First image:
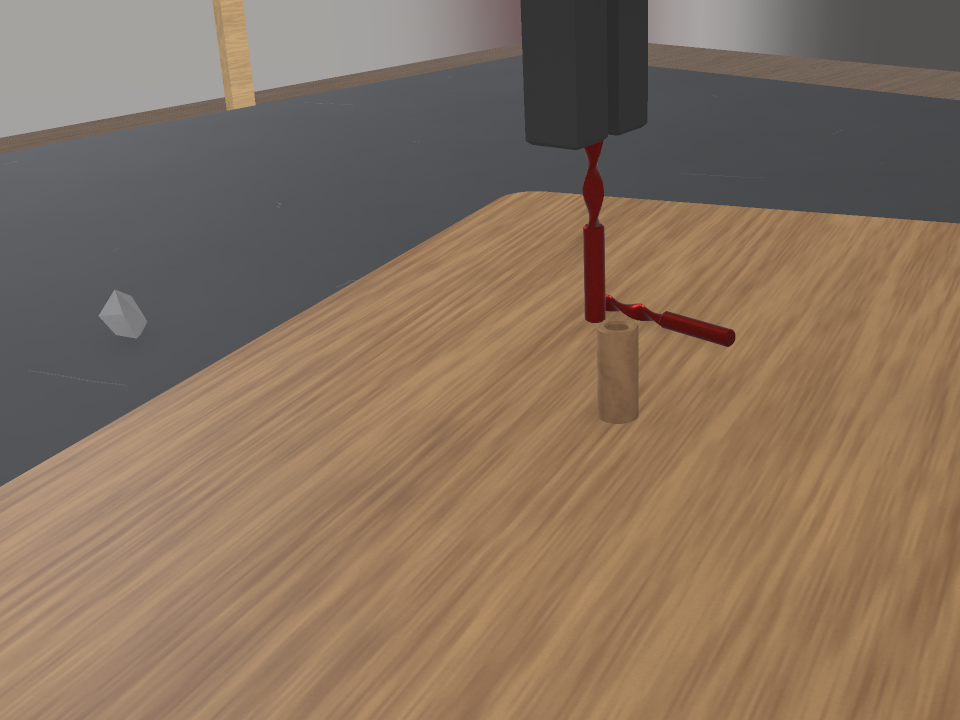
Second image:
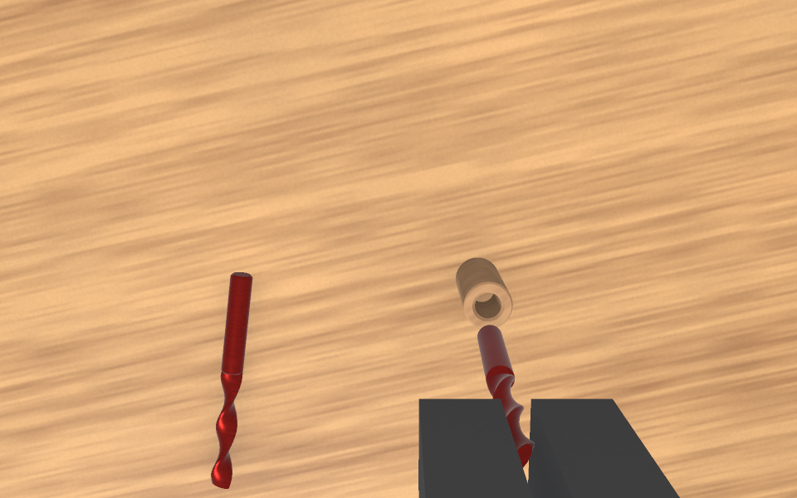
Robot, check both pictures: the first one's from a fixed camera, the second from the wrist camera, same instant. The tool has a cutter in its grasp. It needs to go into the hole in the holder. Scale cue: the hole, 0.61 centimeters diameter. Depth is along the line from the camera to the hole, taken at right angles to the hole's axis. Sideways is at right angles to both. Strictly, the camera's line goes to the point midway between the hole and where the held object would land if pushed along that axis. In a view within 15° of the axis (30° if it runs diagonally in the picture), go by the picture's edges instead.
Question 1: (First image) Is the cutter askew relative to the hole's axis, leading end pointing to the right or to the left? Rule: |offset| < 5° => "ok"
ok
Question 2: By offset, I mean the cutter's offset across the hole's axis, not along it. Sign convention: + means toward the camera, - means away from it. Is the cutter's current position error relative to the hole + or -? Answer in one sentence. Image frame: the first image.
The error is -.
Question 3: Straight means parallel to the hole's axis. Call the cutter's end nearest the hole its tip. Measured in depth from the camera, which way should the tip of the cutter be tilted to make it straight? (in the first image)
Away from the camera
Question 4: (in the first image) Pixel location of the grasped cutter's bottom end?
(595, 320)
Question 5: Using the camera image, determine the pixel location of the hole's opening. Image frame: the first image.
(617, 325)
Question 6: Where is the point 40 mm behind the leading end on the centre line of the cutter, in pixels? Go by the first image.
(593, 177)
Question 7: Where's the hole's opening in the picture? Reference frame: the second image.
(488, 306)
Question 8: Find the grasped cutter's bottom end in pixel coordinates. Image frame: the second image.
(489, 336)
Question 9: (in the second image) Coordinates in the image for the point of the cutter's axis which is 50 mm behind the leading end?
(513, 430)
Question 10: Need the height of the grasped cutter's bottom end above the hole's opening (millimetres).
0.2 mm
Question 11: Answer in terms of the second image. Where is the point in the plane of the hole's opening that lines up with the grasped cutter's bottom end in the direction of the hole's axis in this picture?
(489, 335)
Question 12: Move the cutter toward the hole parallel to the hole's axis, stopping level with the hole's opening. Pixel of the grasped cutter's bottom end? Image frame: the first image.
(595, 321)
